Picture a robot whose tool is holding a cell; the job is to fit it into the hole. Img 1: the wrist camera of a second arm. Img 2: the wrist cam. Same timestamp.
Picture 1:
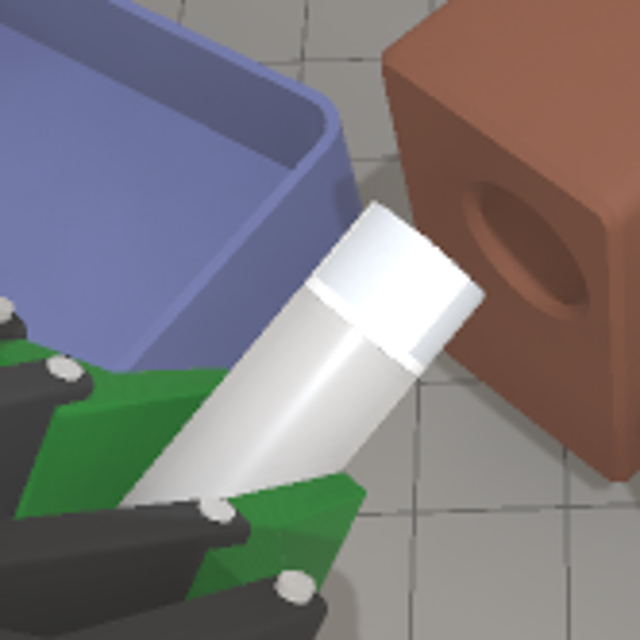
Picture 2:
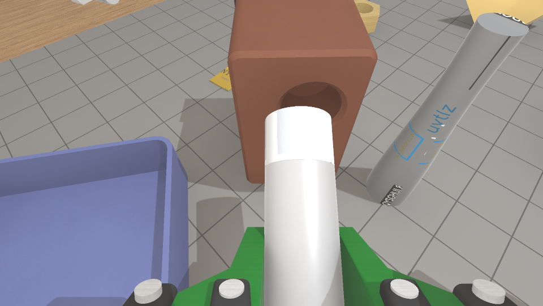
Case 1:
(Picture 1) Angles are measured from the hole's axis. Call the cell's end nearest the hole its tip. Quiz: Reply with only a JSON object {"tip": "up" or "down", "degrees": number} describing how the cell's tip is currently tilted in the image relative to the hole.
{"tip": "up", "degrees": 9}
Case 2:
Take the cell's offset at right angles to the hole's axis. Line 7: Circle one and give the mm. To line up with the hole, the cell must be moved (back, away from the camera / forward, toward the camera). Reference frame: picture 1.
Back, away from the camera, 3.4 mm
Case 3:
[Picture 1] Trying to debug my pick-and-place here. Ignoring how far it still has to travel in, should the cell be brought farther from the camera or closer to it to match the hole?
Farther
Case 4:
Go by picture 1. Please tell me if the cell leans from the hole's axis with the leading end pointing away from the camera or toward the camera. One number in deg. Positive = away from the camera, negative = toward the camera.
-17
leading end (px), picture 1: (430, 248)
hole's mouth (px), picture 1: (525, 252)
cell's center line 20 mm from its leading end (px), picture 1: (342, 354)
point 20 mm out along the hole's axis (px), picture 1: (431, 335)
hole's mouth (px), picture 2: (311, 110)
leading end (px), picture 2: (297, 120)
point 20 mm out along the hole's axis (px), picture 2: (317, 153)
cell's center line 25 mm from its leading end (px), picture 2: (300, 198)
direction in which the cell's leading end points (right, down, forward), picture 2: [0.00, -0.96, 0.29]
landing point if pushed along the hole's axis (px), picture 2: (295, 94)
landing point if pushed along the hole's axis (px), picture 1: (489, 197)
